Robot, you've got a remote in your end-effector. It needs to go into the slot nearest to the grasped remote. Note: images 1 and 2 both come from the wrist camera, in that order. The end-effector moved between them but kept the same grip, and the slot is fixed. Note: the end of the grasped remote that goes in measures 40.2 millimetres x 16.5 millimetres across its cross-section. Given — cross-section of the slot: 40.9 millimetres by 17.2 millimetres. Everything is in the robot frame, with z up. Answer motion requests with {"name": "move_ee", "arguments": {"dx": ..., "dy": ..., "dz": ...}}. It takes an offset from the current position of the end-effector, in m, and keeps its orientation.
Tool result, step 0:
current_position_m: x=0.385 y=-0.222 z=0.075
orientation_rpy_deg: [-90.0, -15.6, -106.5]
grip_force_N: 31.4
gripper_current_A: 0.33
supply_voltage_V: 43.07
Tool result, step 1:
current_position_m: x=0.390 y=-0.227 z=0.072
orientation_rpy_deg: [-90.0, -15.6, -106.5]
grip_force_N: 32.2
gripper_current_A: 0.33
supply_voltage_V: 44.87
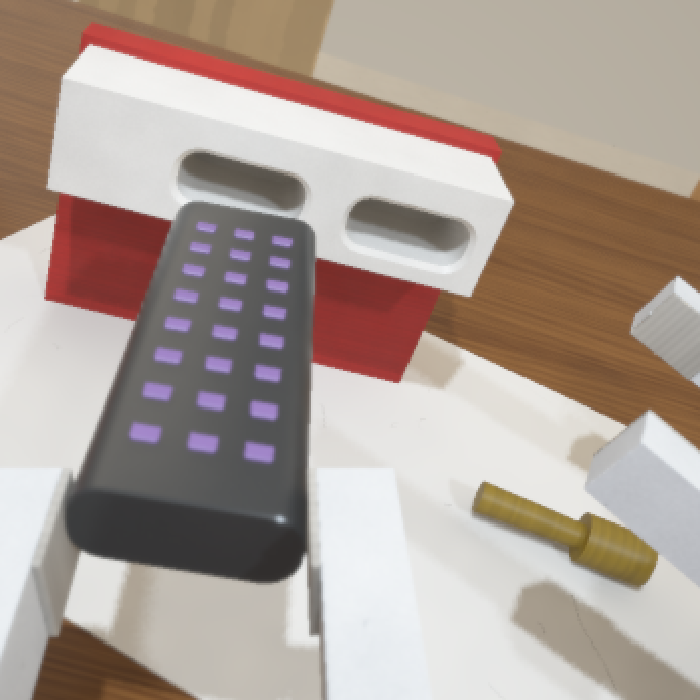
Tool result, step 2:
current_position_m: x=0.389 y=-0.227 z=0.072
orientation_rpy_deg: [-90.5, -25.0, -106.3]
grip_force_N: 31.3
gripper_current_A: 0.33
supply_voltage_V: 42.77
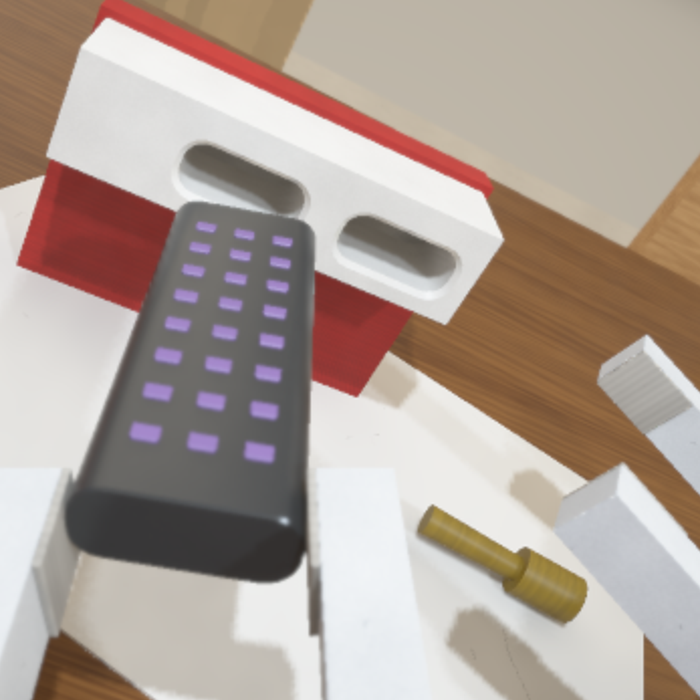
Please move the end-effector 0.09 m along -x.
{"name": "move_ee", "arguments": {"dx": -0.090, "dy": 0.000, "dz": 0.000}}
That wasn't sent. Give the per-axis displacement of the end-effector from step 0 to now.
x=0.004 y=-0.005 z=-0.003
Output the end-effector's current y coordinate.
-0.227
